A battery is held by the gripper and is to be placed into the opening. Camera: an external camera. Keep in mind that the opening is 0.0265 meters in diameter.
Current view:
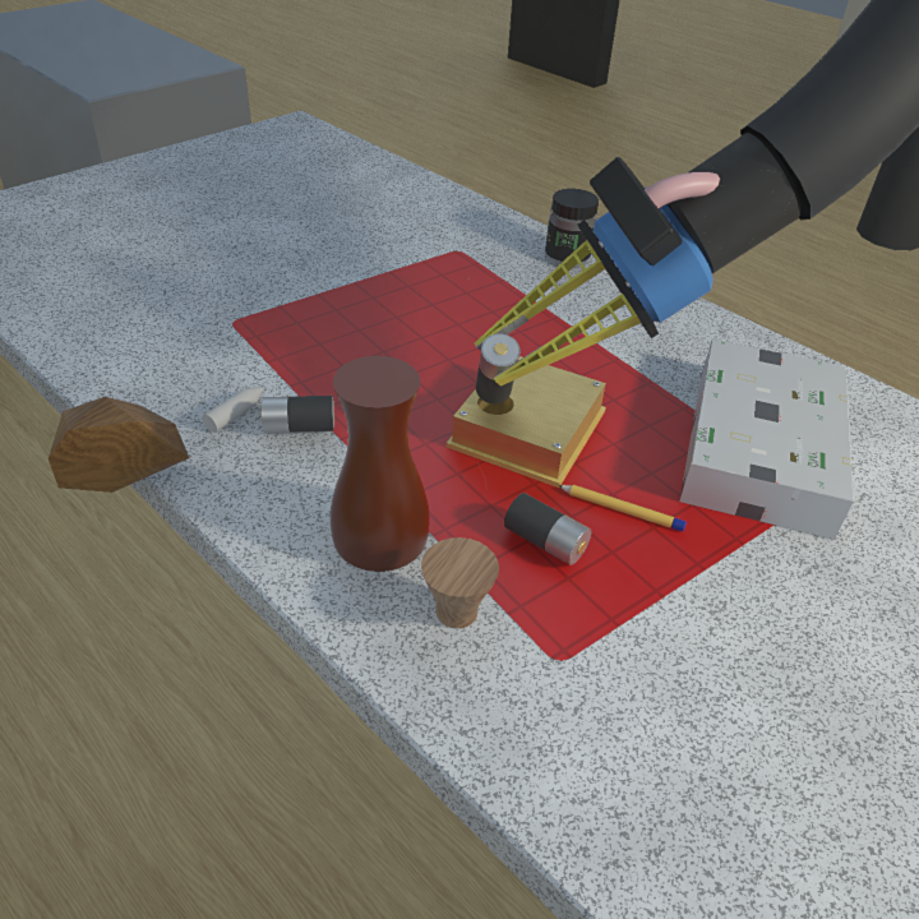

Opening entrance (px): x=495, y=403
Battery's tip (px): x=493, y=388
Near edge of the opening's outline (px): x=494, y=414
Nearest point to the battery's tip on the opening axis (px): x=496, y=393
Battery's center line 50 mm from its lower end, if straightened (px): x=499, y=329
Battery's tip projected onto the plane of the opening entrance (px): x=492, y=398

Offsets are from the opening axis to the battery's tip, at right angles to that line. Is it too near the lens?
No

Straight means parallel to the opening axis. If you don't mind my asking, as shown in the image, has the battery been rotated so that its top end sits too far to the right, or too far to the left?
Its top end sits 3° too far to the right.

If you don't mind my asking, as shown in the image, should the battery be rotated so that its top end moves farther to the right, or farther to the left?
Its top end should move 3° farther to the left.

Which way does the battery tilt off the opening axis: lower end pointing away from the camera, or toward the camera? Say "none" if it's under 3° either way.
Away
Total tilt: 22°
